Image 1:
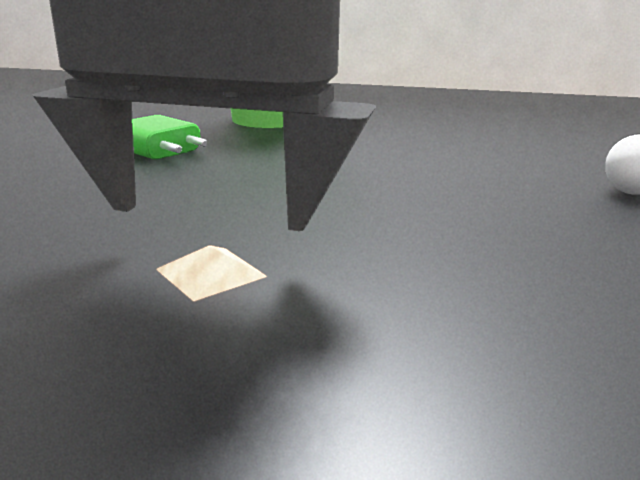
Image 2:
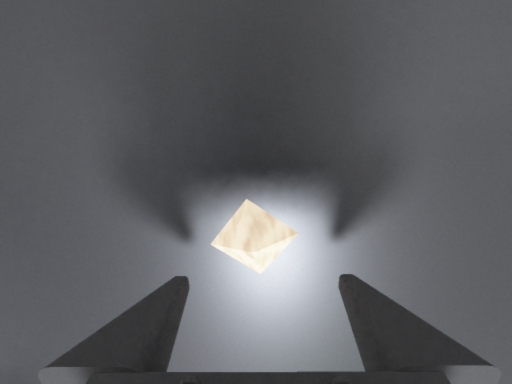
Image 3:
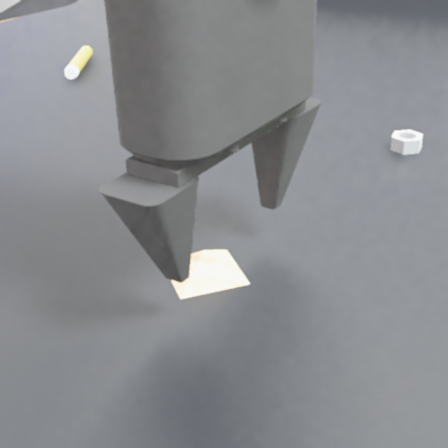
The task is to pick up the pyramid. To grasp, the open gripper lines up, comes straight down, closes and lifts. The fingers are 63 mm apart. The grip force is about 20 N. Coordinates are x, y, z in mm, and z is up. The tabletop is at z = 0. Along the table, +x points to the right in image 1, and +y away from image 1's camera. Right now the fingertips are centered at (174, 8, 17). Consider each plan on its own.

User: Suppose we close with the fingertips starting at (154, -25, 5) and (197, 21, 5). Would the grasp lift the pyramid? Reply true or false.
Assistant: false

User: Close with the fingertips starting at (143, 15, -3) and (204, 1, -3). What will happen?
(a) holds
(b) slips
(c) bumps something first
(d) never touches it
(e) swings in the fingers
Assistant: c
